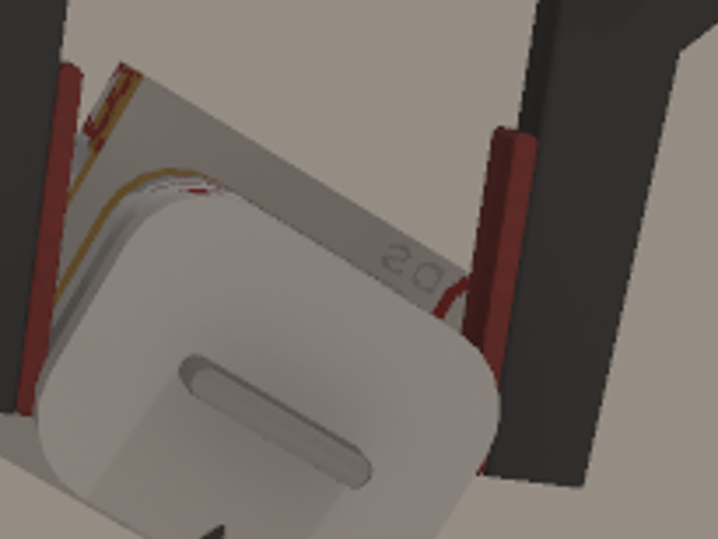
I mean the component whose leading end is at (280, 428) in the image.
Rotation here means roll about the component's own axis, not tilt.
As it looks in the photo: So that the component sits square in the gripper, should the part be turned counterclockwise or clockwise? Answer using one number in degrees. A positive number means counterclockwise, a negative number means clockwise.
22.8
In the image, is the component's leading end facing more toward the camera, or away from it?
Toward
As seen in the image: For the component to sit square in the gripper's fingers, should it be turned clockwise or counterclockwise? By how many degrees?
Counterclockwise, 22.8 degrees
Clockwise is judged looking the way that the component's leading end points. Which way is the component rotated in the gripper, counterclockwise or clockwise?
Counterclockwise
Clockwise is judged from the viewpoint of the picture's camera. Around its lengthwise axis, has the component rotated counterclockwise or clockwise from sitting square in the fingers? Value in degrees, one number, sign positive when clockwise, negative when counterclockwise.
22.8
